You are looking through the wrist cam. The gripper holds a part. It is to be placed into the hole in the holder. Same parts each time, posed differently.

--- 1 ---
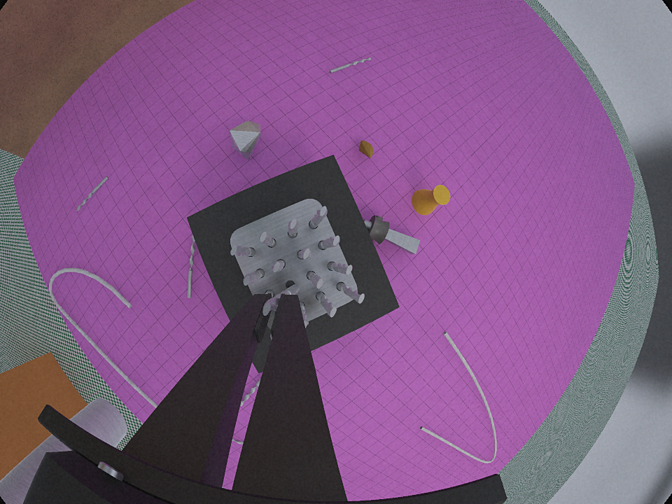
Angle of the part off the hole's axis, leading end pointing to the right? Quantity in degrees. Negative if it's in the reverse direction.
10
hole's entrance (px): (290, 284)
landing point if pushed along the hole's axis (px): (295, 286)
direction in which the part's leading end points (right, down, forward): [0.00, 0.03, 1.00]

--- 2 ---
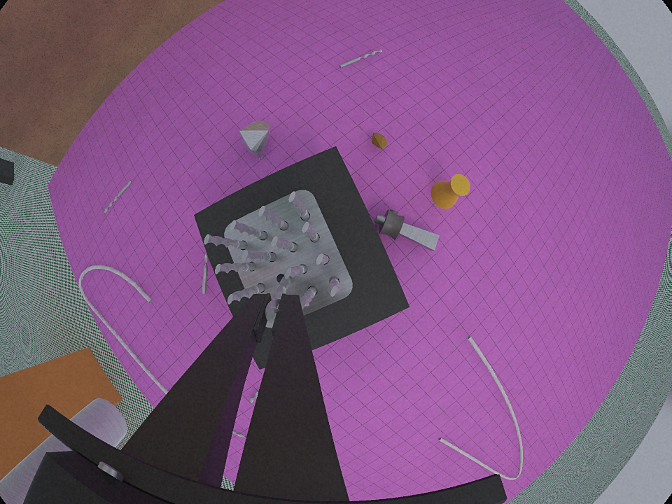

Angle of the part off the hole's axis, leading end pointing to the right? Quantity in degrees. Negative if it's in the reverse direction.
-6
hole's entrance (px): (281, 278)
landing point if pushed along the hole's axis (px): (287, 278)
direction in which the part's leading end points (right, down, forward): [-0.10, -0.08, 0.99]

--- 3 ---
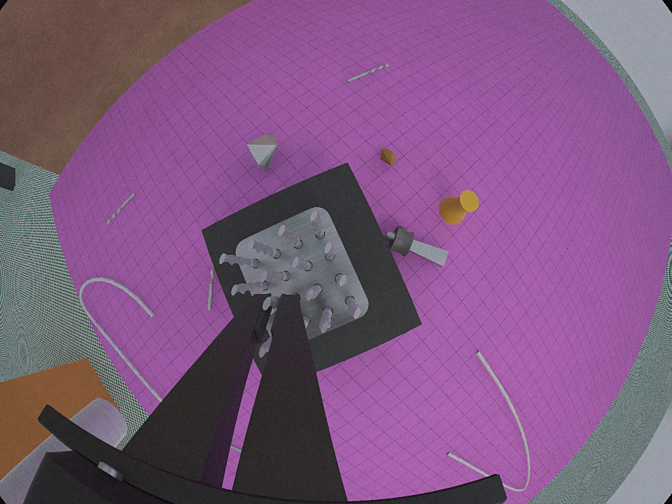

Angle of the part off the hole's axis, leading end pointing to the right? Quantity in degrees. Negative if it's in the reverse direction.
0
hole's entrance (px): (295, 298)
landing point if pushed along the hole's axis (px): (295, 298)
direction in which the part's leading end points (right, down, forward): [-0.01, 0.14, 0.99]

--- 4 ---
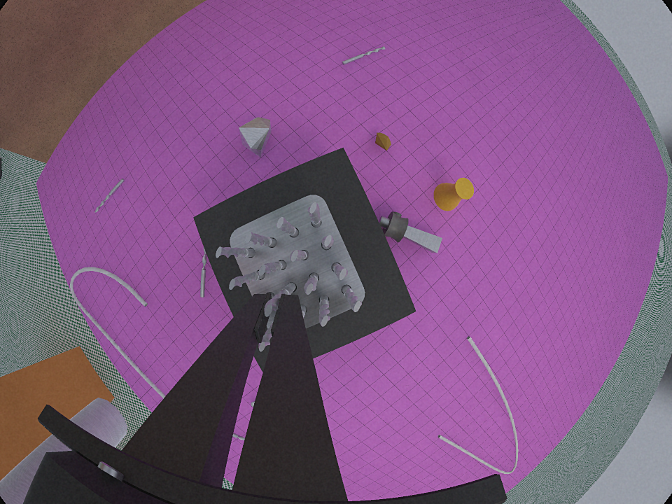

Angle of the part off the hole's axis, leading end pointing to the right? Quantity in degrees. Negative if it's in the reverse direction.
0
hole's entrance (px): (291, 287)
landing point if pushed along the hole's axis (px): (291, 286)
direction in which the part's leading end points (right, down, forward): [-0.04, 0.00, 1.00]

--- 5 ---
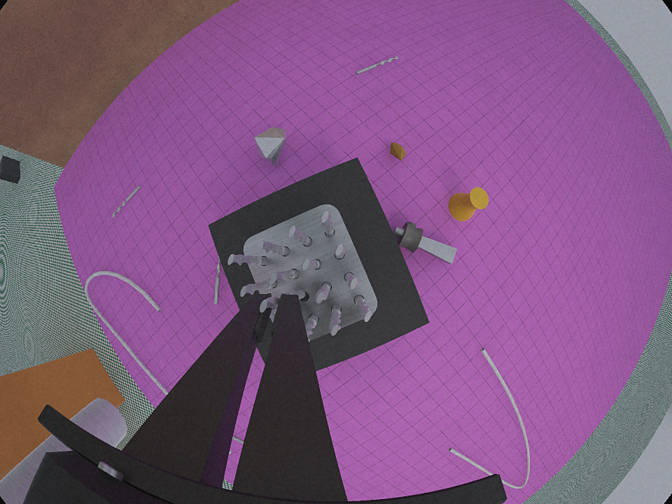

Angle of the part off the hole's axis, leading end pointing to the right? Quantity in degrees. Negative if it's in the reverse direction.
3
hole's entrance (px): (304, 296)
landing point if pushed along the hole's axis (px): (301, 293)
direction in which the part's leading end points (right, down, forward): [0.07, 0.09, 0.99]

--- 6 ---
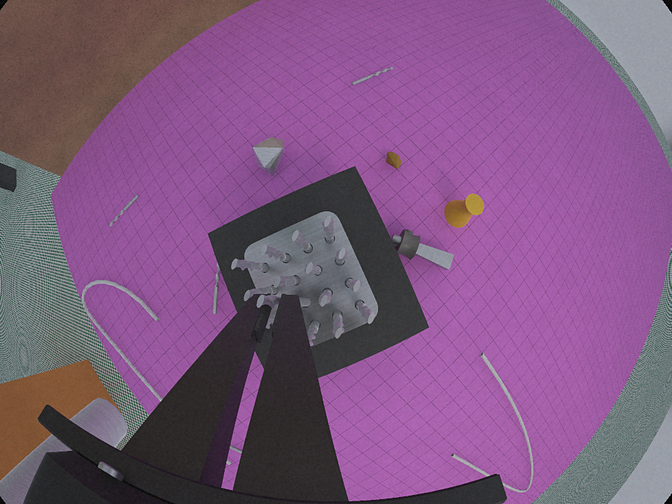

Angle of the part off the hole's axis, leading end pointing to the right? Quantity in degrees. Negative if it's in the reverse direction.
8
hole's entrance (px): (305, 302)
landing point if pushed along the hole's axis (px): (307, 301)
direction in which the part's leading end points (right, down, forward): [0.14, 0.19, 0.97]

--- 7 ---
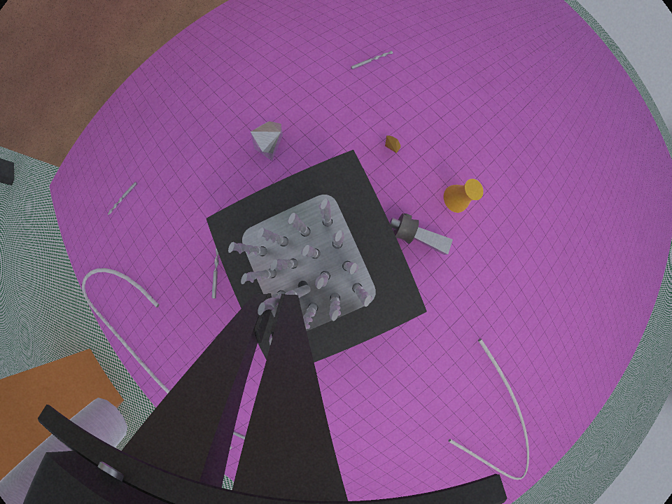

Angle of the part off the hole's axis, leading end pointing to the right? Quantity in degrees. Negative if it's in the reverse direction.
8
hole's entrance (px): (303, 285)
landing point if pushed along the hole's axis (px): (307, 288)
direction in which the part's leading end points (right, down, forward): [0.13, 0.03, 0.99]

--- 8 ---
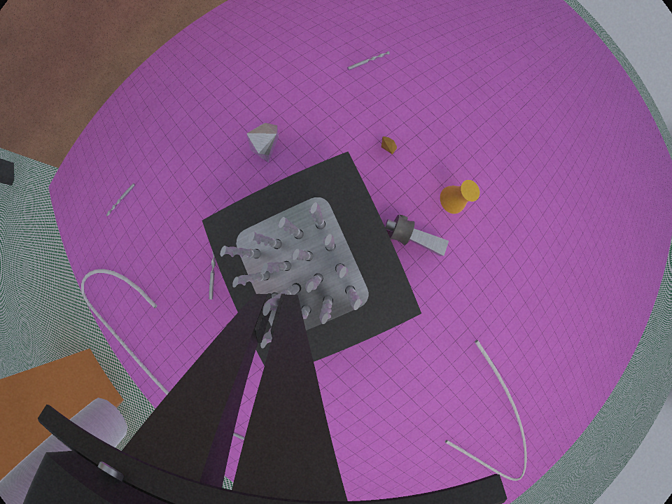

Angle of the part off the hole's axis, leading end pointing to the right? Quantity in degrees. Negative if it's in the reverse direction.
0
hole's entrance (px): (296, 287)
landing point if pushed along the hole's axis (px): (296, 287)
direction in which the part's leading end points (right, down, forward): [0.00, 0.03, 1.00]
